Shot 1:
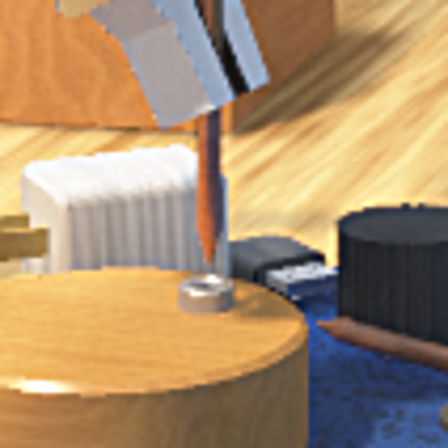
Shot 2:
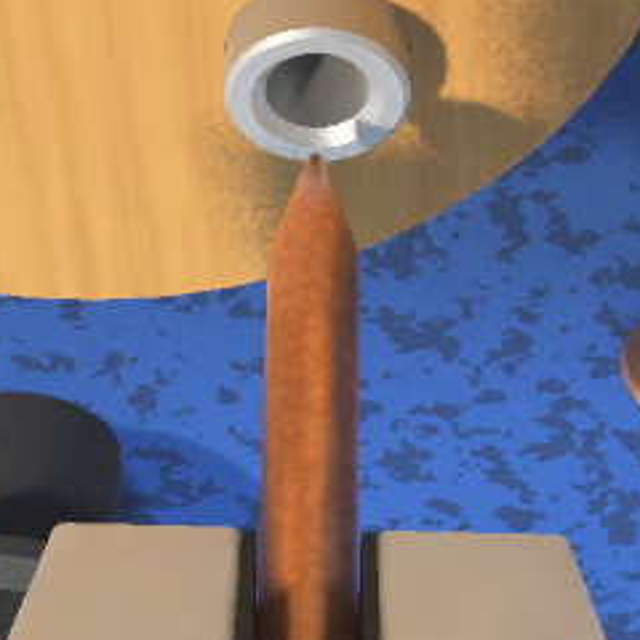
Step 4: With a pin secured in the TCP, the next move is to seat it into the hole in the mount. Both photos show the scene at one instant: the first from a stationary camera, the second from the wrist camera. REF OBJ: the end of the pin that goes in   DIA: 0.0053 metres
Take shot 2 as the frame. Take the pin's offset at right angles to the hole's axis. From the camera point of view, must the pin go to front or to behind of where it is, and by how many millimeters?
To front, 1 mm
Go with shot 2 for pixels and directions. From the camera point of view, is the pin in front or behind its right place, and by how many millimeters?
Behind, 1 mm
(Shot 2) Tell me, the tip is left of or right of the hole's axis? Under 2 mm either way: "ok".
ok
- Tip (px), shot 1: [209, 264]
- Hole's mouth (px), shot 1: [206, 283]
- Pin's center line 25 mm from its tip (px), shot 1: [209, 142]
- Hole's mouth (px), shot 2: [316, 101]
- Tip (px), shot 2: [315, 157]
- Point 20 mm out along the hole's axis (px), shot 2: [312, 355]
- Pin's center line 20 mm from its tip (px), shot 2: [310, 423]
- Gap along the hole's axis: 4 mm
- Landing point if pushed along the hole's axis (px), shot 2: [316, 108]
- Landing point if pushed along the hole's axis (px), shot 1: [209, 283]
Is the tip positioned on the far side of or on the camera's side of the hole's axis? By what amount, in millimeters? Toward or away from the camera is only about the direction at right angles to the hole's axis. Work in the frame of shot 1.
0 mm
